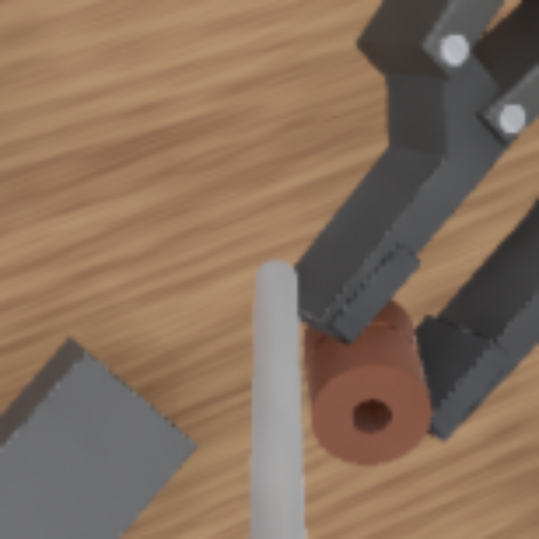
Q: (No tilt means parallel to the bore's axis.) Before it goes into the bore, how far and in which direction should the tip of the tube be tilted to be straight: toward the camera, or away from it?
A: 2° toward the camera
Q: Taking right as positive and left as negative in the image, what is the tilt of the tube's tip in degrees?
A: 2°
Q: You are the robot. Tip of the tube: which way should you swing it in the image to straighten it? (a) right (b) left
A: b
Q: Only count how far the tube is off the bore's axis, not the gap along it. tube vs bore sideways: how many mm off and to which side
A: 11.7 mm, left
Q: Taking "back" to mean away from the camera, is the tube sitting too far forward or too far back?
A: too far forward
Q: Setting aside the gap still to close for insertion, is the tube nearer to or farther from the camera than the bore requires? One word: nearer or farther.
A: nearer
